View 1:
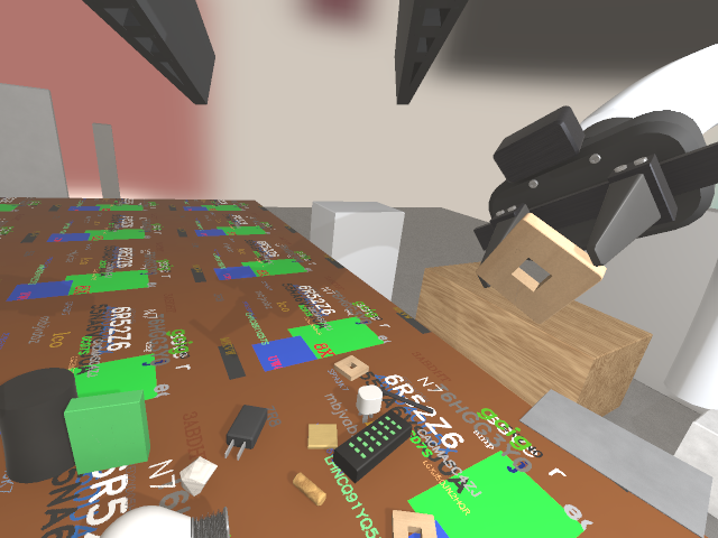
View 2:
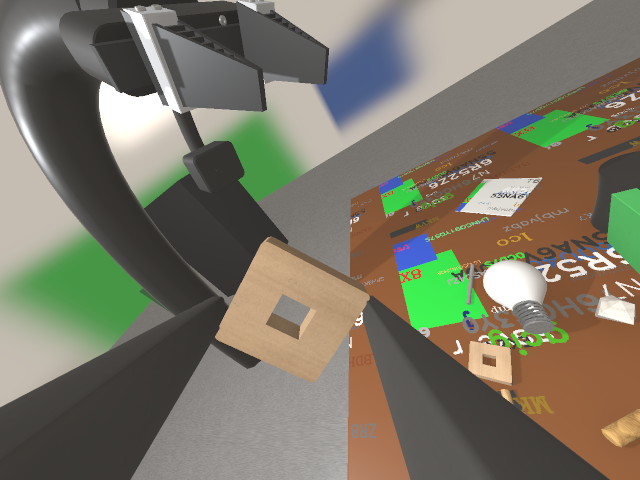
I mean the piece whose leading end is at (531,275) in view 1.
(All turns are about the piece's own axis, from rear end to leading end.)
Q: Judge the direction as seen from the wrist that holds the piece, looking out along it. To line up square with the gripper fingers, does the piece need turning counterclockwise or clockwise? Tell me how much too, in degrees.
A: counterclockwise, 29°

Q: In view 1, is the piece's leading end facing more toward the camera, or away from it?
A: toward
